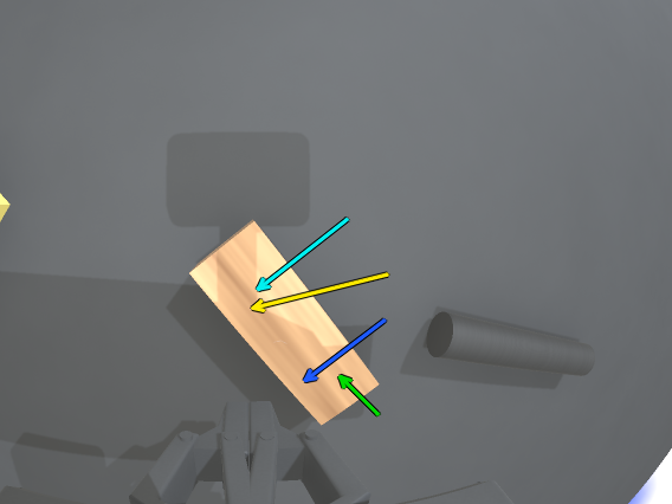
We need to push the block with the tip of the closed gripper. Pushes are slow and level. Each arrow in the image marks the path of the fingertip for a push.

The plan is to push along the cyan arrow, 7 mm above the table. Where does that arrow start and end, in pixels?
From (346, 219) to (258, 288)

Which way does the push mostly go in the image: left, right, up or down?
left

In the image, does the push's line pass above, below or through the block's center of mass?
Above it

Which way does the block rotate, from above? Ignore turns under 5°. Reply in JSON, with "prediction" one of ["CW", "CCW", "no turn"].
{"prediction": "CCW"}
